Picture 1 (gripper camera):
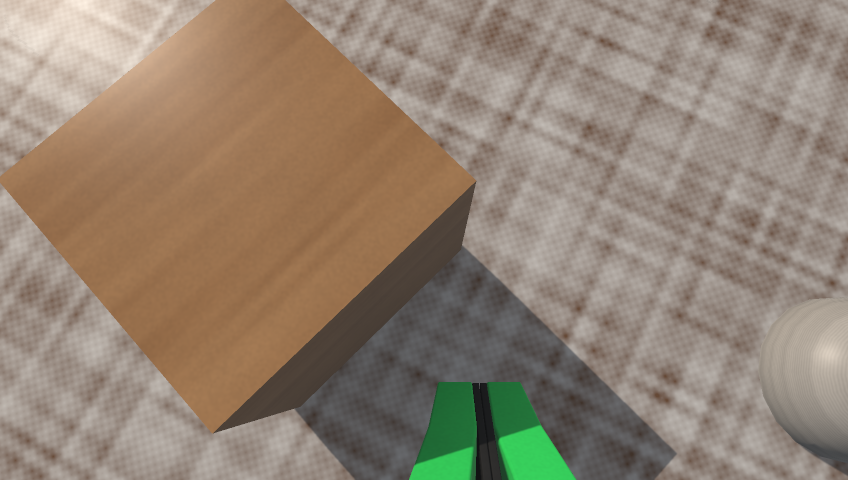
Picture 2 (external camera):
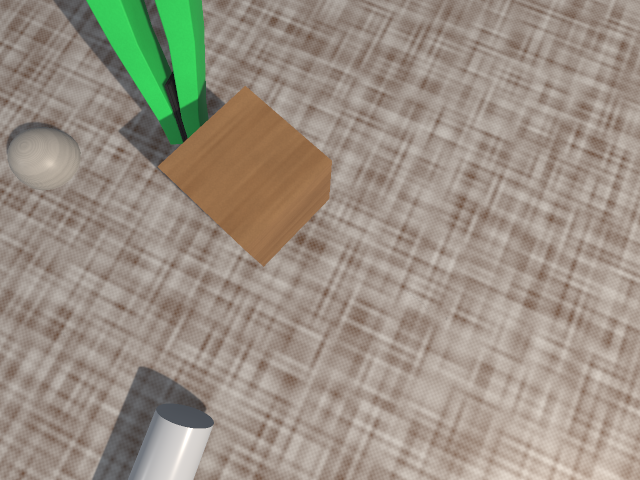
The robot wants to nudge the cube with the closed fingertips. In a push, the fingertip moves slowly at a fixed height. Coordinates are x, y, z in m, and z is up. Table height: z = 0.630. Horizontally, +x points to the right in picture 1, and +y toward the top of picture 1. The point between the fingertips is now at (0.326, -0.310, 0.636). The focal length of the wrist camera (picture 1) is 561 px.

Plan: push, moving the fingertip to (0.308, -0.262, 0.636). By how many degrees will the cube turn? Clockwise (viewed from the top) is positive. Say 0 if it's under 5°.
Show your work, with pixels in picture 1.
The push goes from (478, 424) to (401, 225).
In picture 1, it goes mostly up.
The center of mass is at (280, 222). Projected to the push's height, it's at (303, 244).
The push's line passes right of the center of mass.
Pushing up, right of the center of mass, turns it counterclockwise.
Answer: -25

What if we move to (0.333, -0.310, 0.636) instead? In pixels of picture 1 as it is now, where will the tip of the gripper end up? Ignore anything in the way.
(509, 424)
